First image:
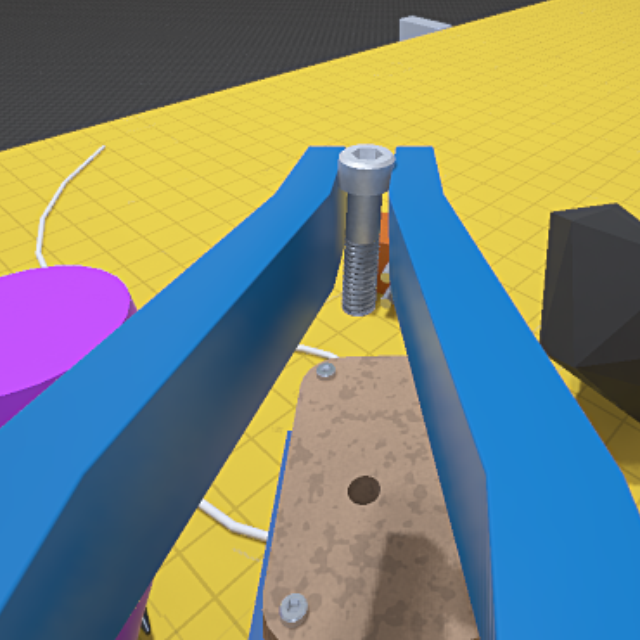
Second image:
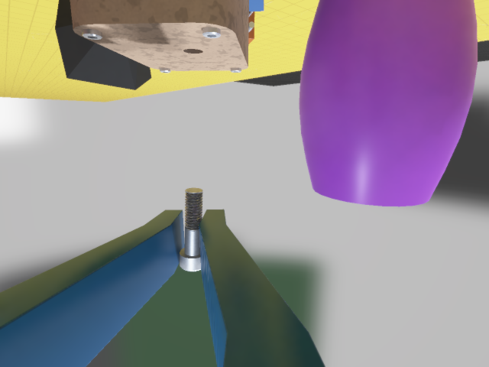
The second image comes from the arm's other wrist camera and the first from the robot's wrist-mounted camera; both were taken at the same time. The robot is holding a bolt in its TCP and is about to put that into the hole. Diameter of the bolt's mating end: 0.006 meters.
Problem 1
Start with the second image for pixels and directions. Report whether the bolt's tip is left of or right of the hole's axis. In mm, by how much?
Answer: Left, 1 mm
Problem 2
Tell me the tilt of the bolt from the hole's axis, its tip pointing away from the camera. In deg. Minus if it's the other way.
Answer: -2.2
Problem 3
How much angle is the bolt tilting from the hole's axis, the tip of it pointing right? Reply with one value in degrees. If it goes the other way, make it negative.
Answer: 2.4
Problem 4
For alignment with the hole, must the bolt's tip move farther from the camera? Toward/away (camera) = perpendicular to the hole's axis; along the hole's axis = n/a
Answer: Yes
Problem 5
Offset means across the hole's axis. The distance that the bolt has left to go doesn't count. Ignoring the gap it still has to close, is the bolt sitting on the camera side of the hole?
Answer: Yes
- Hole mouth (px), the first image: [364, 490]
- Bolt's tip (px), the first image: [358, 306]
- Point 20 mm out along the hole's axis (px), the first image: [364, 400]
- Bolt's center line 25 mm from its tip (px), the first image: [366, 169]
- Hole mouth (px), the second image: [193, 51]
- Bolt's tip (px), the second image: [194, 189]
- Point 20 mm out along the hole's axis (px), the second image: [194, 115]
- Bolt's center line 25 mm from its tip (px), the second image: [192, 258]
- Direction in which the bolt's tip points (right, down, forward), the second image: [0.06, -0.97, -0.24]
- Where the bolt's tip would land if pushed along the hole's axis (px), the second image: [190, 46]
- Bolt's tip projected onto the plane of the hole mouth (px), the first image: [358, 521]
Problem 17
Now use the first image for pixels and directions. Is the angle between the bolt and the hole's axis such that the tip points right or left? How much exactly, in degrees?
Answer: Left, 2.9°
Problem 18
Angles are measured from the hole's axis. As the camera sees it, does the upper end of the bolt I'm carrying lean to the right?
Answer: Yes
